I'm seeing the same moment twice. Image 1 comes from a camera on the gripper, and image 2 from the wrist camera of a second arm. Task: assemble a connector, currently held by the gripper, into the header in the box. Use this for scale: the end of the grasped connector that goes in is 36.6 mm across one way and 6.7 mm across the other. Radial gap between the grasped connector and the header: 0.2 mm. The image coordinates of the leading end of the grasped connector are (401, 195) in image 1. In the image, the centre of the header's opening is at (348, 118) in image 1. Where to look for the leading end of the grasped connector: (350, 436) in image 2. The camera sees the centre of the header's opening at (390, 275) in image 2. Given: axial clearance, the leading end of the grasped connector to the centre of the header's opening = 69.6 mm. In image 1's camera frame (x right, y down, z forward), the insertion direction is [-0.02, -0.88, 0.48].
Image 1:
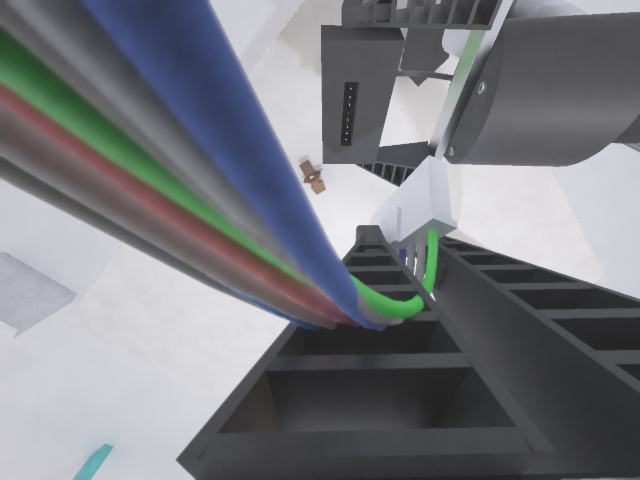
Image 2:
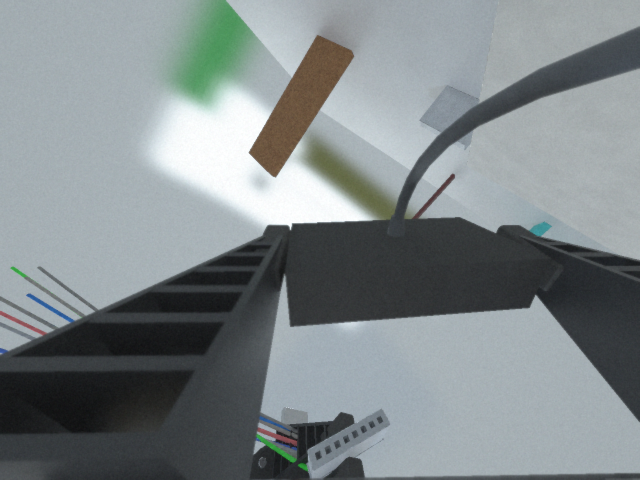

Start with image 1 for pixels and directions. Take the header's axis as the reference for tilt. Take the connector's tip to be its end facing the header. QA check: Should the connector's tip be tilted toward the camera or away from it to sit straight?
The tip should be tilted 4° toward the camera.
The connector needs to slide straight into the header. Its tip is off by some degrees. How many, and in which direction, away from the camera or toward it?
4 degrees, away from the camera.
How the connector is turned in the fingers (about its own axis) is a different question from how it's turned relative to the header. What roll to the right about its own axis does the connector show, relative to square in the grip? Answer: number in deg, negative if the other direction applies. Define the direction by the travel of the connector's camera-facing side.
+18
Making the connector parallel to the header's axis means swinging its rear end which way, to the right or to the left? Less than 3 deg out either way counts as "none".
right
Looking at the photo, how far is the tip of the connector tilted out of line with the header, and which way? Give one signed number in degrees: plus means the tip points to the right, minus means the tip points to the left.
11°
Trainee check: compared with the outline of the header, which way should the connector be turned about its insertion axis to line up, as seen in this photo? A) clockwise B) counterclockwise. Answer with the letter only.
B
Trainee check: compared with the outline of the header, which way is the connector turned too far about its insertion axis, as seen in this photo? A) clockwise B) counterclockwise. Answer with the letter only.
A
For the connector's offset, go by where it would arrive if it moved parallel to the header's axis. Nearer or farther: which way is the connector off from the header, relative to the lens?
Nearer
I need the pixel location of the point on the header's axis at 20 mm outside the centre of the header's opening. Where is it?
(350, 141)
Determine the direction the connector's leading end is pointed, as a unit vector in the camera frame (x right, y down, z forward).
[0.19, -0.86, 0.48]
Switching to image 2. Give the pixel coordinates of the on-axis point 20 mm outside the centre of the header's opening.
(384, 318)
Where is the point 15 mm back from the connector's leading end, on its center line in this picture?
(347, 446)
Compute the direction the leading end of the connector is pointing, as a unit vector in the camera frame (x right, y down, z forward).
[0.03, -0.81, -0.58]
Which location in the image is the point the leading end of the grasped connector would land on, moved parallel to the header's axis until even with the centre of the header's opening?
(359, 302)
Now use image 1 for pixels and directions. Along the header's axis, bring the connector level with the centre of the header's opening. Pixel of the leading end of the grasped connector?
(377, 90)
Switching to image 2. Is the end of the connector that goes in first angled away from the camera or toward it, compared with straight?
toward
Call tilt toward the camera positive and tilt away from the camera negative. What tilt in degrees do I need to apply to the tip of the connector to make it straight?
-11°
